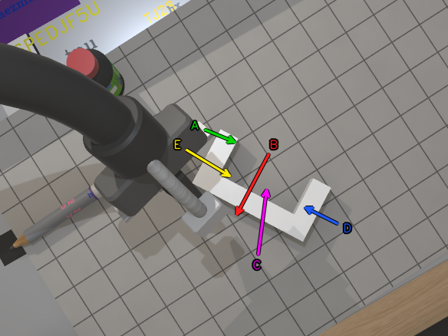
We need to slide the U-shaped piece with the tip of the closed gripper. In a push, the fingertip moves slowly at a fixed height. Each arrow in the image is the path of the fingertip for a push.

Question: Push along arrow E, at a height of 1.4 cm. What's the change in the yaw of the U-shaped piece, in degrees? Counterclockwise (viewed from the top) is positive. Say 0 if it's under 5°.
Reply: 0

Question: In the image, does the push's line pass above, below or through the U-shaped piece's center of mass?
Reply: Through it

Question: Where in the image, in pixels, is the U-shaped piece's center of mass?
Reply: [257, 192]

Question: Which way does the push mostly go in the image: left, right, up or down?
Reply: right
